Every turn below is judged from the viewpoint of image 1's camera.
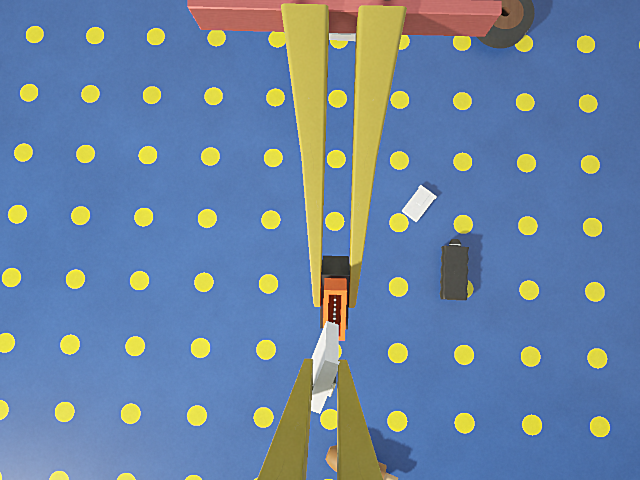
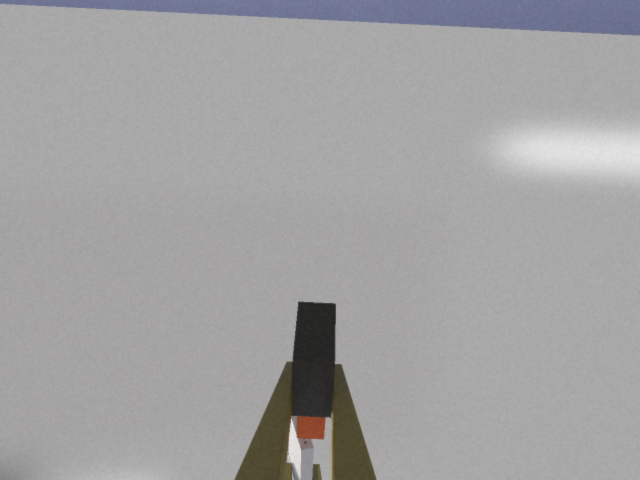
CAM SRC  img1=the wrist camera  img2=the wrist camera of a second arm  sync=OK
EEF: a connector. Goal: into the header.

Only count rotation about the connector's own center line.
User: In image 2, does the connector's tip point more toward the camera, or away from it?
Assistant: toward
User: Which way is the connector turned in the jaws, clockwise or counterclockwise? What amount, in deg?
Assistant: clockwise, 18.4°
